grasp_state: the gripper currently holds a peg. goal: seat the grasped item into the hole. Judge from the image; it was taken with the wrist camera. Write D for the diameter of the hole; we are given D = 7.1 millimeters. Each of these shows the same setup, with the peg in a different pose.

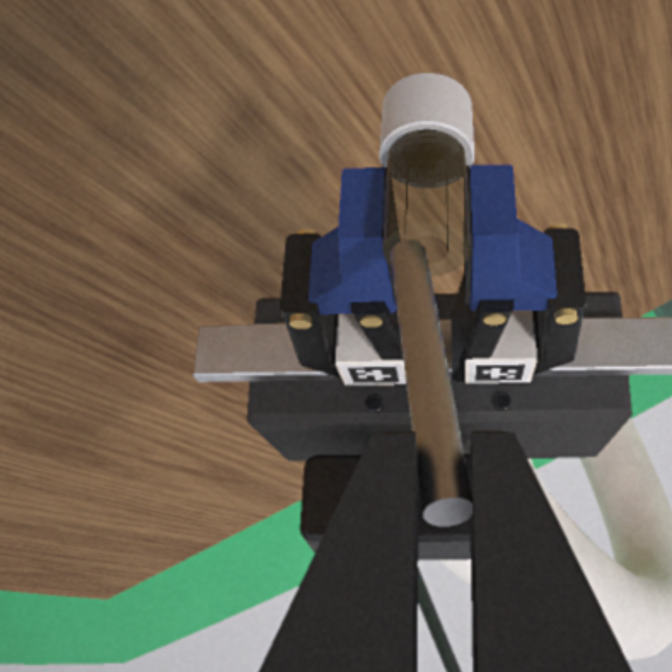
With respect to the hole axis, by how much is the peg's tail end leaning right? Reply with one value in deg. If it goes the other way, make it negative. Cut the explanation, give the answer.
6.2

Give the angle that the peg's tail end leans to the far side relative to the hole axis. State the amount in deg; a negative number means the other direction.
-16.0

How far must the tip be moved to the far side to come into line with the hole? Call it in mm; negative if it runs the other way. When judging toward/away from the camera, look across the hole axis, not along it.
2.1
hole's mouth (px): (426, 251)

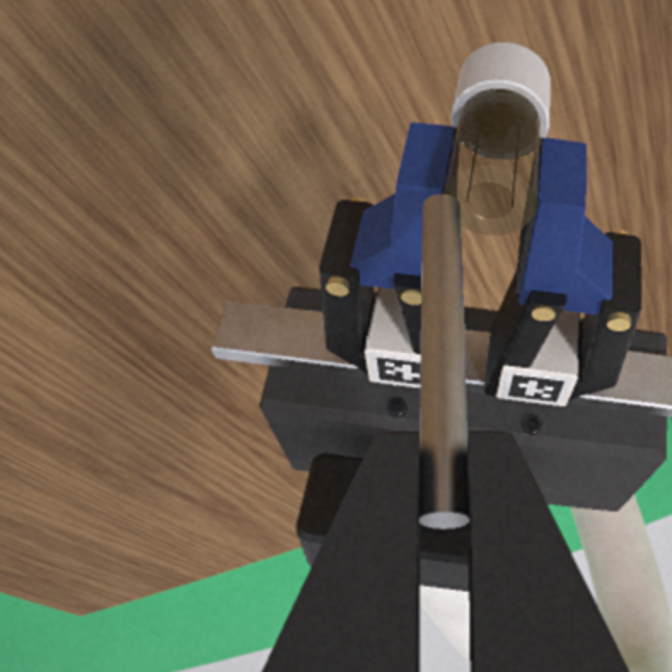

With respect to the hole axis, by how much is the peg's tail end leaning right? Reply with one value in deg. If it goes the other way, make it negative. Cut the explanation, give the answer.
8.1

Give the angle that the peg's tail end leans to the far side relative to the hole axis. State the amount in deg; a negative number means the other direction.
4.4

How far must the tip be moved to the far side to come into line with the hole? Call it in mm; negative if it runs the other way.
0.1
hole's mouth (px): (489, 201)

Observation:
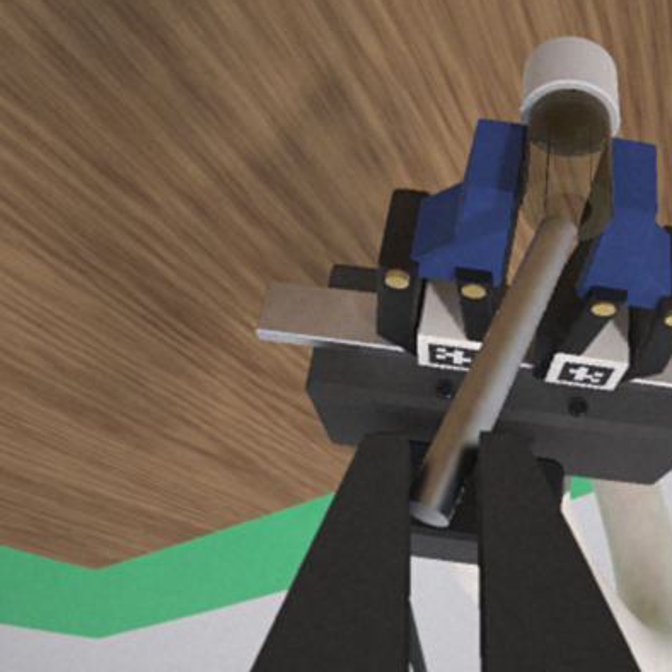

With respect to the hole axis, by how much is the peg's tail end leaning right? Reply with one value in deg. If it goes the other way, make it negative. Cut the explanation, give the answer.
-15.6

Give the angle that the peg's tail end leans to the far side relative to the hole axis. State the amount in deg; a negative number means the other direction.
-2.6

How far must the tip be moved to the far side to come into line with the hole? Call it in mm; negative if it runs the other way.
-0.7
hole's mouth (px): (567, 210)

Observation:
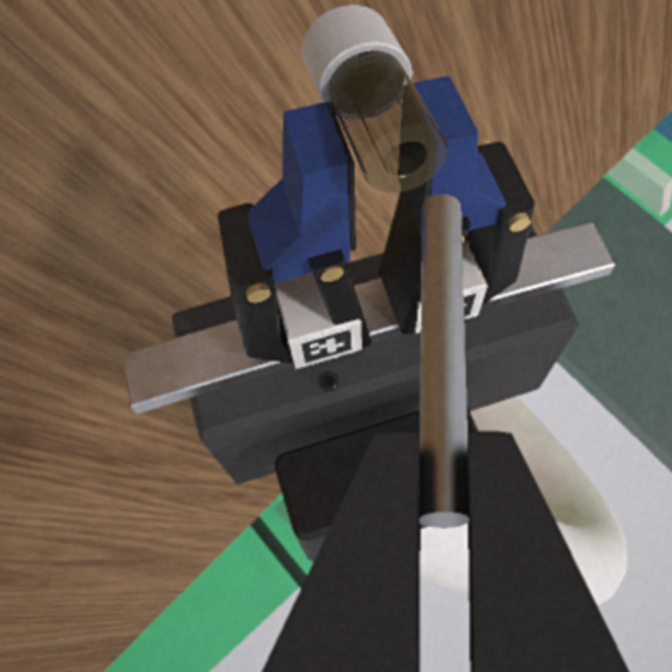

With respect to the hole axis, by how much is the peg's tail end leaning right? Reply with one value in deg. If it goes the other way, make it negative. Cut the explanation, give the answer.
-19.0

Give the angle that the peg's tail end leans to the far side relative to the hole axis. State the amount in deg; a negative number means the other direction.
-7.2

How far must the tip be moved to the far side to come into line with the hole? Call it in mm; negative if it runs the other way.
-0.8
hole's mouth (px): (405, 159)

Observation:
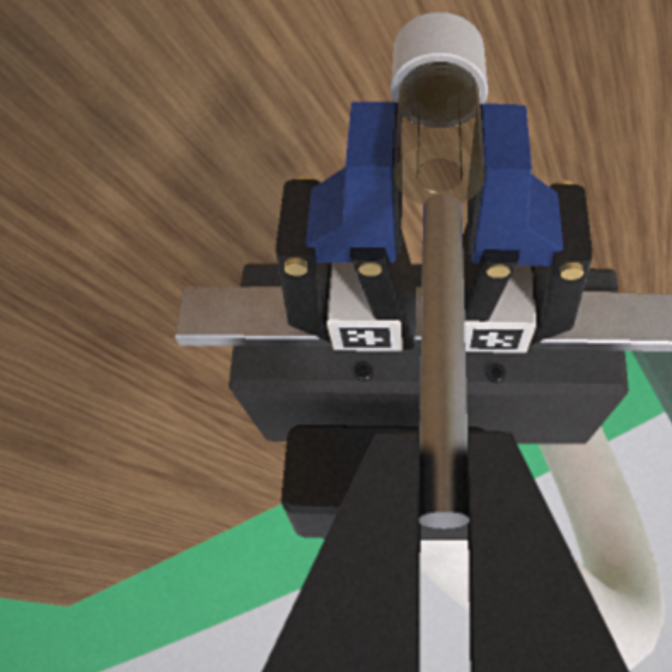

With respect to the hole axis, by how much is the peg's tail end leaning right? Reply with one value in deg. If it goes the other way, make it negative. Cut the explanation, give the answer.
-0.1

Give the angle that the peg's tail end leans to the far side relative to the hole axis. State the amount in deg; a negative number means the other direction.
0.0

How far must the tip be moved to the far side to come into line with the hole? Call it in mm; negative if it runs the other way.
0.6
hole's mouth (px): (439, 176)

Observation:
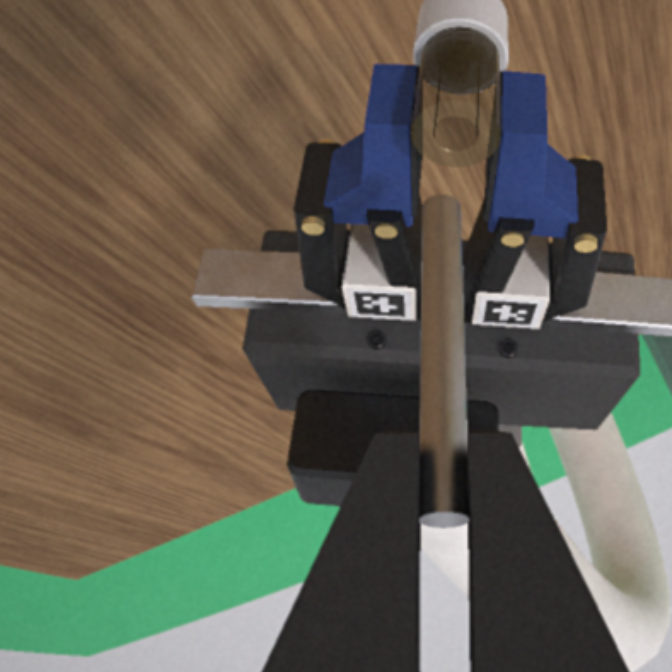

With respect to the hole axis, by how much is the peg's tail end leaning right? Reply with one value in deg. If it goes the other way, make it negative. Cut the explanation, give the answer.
3.5

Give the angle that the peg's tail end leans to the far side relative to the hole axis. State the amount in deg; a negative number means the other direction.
-0.2

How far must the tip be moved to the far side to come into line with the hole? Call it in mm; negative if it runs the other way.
-2.5
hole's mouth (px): (455, 135)

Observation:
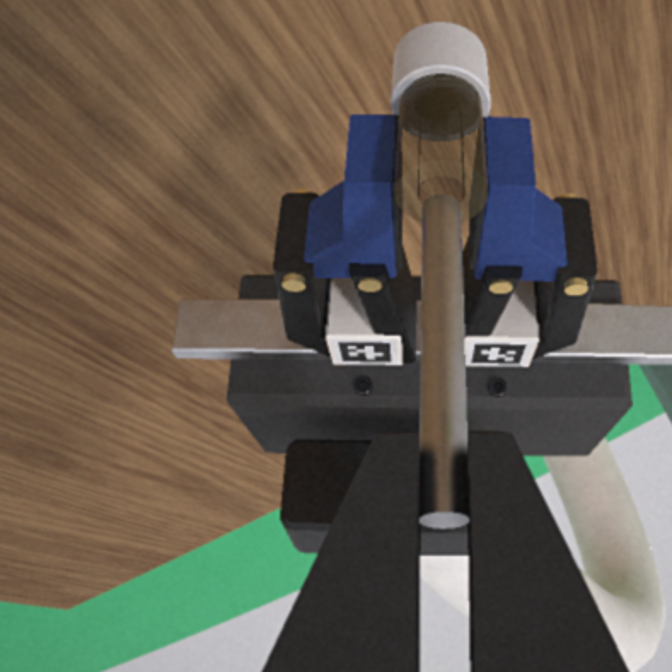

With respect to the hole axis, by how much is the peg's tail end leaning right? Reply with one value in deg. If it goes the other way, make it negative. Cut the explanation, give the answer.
0.0

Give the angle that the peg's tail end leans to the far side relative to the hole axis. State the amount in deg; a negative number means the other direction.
0.0

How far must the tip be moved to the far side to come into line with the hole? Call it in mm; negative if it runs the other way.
0.0
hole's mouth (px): (441, 194)
